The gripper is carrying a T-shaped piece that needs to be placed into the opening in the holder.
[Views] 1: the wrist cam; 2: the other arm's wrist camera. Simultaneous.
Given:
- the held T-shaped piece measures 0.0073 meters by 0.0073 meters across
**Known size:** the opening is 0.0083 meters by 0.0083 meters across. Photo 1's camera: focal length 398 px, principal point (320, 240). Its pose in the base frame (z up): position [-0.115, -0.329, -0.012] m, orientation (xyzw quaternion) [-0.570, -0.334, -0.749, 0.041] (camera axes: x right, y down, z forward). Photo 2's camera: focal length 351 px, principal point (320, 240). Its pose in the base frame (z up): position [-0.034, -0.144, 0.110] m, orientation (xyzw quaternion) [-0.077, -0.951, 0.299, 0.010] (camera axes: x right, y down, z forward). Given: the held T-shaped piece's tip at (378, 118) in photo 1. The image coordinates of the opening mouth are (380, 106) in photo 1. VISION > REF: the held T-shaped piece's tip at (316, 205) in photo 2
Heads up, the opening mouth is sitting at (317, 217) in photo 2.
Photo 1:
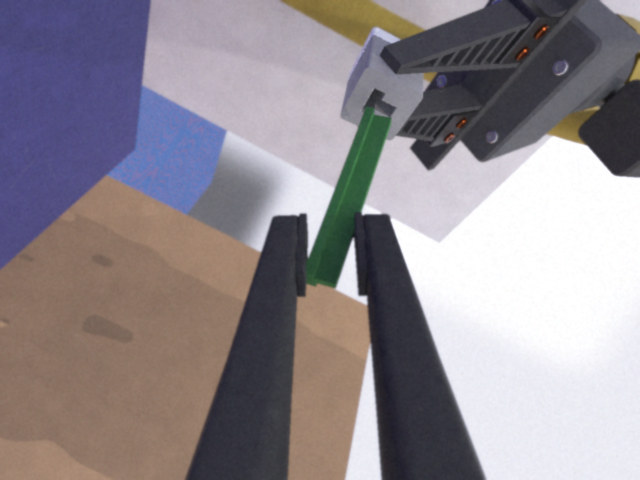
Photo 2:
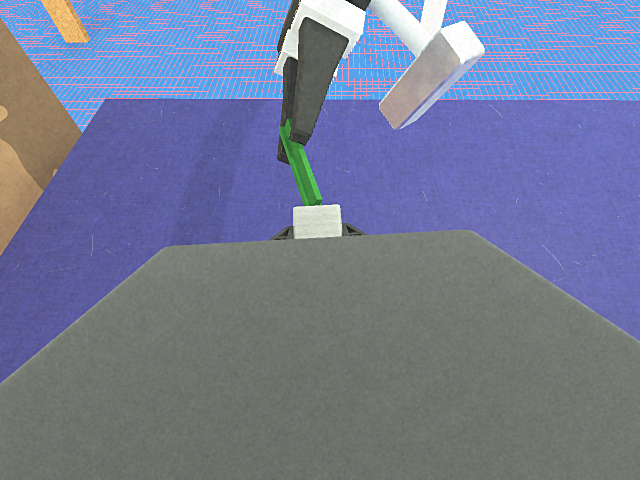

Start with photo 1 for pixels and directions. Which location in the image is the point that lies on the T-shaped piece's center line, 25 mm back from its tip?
(353, 189)
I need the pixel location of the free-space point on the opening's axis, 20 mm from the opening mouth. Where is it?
(374, 151)
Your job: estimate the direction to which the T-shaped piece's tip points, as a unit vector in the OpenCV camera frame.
[0.32, -0.84, 0.43]
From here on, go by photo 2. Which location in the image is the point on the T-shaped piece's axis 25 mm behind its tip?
(301, 162)
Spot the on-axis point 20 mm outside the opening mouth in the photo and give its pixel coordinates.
(314, 177)
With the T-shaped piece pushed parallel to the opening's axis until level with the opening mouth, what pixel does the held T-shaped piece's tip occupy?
(317, 217)
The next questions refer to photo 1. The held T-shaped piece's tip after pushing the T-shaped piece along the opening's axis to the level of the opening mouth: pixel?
(380, 106)
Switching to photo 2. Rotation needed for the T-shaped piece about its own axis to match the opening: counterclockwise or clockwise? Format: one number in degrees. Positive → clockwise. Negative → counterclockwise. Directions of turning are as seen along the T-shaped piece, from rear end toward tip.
25
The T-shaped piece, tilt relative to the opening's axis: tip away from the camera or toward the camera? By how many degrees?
5° toward
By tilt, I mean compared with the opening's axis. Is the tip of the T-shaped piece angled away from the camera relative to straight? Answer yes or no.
no
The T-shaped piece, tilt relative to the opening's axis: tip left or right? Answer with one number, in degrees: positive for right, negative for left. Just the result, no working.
13
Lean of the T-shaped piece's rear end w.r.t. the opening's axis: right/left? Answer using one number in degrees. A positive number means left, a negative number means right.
13
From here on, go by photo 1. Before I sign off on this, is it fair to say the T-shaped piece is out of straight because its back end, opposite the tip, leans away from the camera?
Yes
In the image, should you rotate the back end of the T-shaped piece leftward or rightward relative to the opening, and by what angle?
Rightward, 9°
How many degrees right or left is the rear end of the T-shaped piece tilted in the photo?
9° left.
